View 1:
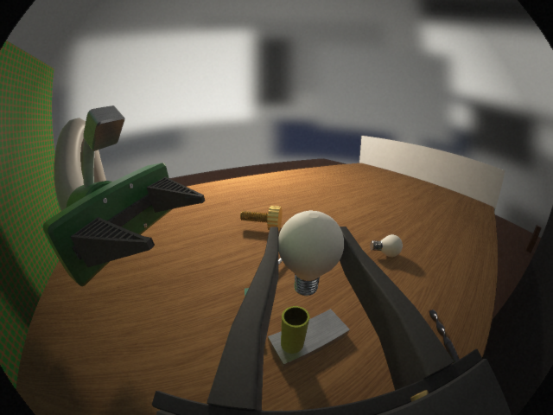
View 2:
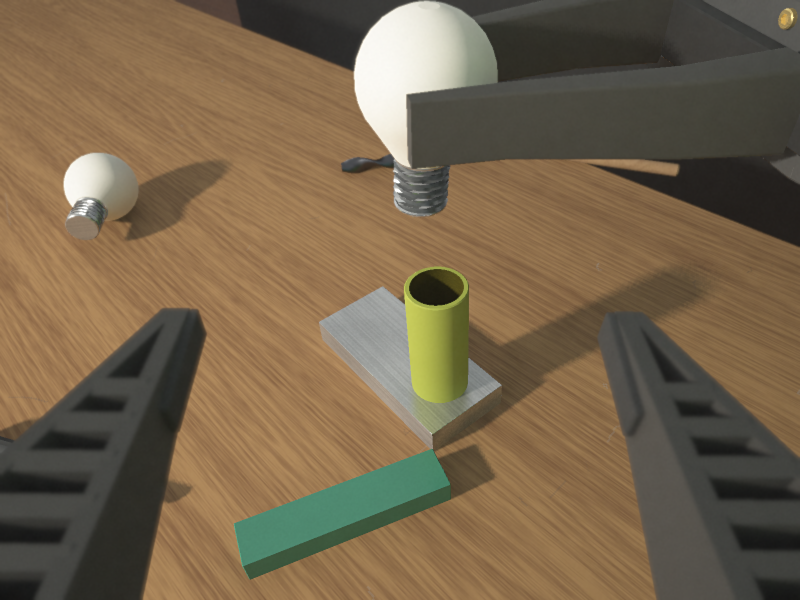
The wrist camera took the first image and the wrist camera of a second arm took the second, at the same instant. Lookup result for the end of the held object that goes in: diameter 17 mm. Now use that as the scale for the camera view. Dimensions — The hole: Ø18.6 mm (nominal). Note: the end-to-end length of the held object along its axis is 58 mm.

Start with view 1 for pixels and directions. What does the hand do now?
Swing the held object's top 4.7° away from the camera, pivoting on its lower end. Shift the held object 5 mm left and 4 mm toward the camera. Then slide it straight in.
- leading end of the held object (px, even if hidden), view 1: (305, 287)
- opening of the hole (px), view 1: (295, 316)
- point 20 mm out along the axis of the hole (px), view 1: (297, 300)
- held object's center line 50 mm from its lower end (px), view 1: (312, 227)
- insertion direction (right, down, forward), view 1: [0.00, 0.92, 0.39]
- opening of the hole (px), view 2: (436, 286)
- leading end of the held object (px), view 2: (420, 202)
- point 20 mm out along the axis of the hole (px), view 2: (434, 239)
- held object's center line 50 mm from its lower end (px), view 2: (427, 38)
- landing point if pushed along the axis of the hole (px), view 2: (424, 278)
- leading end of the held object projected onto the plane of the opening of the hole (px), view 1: (302, 313)
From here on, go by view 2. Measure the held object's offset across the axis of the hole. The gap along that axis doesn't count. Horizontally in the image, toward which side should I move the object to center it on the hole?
The right.
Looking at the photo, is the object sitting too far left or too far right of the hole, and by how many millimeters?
Too far left, 4 mm
